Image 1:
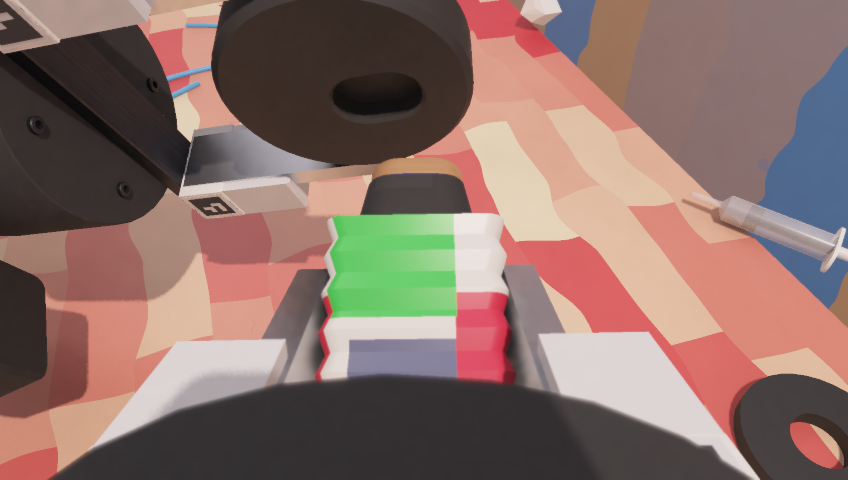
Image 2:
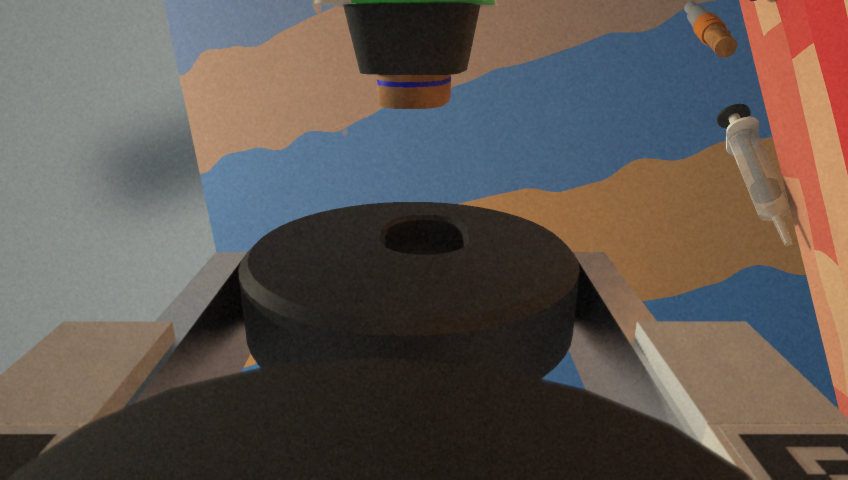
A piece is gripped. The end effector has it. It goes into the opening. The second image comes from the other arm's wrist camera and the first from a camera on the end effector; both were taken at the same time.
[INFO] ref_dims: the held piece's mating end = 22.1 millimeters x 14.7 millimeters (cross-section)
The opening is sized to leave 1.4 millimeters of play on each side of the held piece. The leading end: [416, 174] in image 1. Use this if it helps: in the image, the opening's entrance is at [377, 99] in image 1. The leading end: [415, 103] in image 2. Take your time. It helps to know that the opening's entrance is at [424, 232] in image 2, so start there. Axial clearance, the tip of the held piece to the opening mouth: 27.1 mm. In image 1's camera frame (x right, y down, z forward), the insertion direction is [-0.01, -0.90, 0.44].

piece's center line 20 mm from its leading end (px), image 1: [417, 247]
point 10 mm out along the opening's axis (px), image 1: [376, 129]
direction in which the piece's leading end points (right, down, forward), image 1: [-0.01, -0.89, 0.45]
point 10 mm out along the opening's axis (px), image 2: [424, 189]
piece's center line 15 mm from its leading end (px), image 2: [414, 32]
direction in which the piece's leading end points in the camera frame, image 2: [0.01, 0.94, 0.35]
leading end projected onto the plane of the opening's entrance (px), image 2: [416, 217]
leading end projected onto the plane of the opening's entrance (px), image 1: [416, 87]
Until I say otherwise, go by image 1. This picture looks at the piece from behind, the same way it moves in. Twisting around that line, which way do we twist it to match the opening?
Counterclockwise.
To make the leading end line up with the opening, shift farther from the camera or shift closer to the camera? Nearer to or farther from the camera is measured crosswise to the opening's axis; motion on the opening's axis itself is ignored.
farther
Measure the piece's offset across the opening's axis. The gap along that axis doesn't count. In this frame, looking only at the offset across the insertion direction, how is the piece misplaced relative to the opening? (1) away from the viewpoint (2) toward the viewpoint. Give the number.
2
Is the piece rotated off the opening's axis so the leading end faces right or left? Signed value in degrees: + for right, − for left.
0
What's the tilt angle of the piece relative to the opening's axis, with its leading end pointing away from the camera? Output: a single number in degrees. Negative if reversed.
0
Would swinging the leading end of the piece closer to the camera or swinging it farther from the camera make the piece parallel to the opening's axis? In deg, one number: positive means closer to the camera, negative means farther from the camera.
0
